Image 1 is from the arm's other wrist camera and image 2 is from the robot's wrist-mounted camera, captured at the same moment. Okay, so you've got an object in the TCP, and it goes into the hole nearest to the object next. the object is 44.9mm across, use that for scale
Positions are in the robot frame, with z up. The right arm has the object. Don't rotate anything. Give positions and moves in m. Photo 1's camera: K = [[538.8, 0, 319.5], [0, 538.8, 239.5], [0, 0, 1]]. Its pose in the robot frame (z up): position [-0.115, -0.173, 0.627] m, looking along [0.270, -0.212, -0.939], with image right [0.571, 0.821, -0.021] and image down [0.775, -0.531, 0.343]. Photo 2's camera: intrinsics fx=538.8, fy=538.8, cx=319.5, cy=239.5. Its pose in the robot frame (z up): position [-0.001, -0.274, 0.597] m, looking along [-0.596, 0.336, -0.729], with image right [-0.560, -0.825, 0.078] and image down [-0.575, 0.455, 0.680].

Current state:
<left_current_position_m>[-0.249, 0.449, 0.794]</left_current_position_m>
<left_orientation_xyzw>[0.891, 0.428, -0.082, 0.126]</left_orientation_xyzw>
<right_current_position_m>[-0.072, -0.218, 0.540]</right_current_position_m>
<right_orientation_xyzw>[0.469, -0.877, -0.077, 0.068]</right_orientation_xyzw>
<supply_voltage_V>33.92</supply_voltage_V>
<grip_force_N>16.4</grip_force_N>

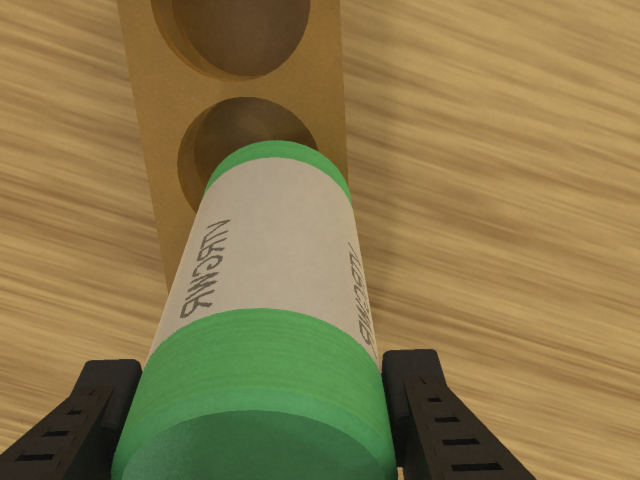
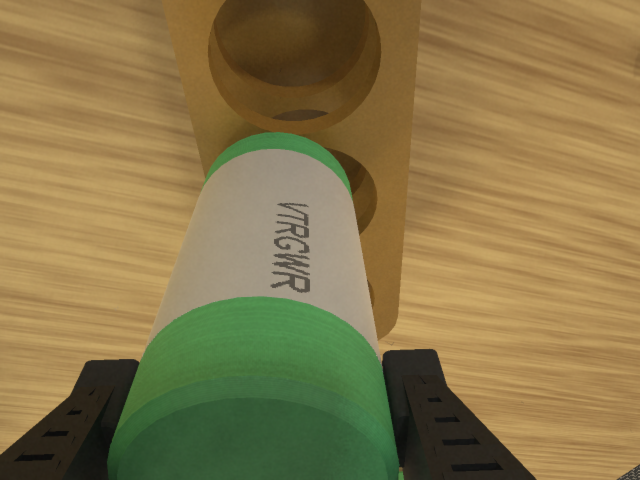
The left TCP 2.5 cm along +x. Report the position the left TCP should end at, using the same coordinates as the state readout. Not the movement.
[-0.224, 0.449, 0.794]
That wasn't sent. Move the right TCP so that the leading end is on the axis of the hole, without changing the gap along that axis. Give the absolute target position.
[-0.085, -0.221, 0.540]
